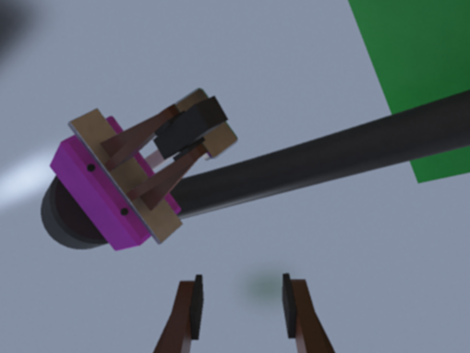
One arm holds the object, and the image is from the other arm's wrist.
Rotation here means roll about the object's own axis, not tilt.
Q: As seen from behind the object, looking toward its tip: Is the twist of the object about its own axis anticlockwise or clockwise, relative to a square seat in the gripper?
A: Anticlockwise
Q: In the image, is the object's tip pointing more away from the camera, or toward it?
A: Toward
